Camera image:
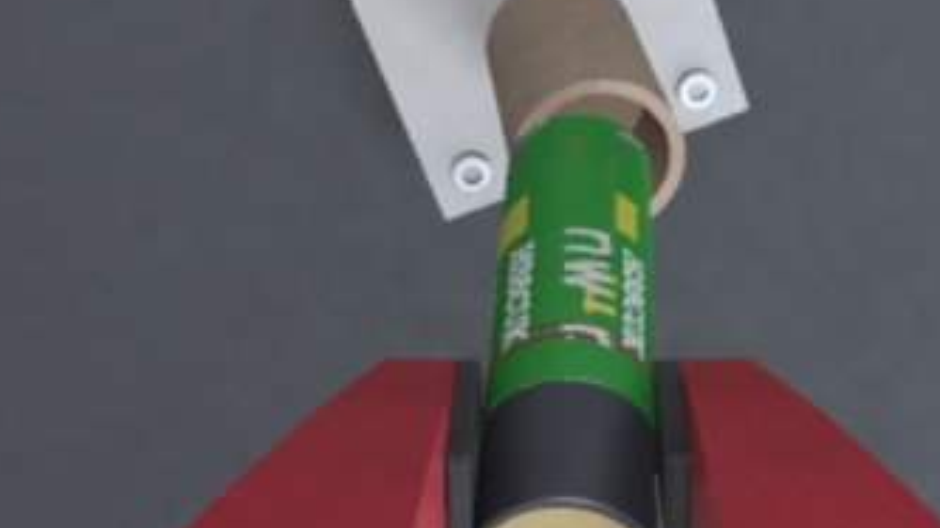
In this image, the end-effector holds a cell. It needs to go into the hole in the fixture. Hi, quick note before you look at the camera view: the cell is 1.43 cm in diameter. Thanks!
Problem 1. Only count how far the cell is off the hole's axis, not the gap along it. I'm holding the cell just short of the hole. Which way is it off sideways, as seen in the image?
Left.
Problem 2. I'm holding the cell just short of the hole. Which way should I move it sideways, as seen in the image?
Right.
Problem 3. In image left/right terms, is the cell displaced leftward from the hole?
Yes
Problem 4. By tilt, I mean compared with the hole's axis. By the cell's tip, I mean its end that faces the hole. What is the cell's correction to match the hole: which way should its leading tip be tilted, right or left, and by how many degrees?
Left, 11 degrees
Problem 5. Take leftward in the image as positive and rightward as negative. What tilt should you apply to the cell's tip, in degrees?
11°
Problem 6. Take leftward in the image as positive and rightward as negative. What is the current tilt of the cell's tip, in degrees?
-11°
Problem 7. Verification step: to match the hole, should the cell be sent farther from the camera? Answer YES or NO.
YES
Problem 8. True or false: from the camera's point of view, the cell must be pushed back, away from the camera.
True
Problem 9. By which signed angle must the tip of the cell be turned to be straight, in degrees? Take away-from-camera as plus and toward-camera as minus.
+8°
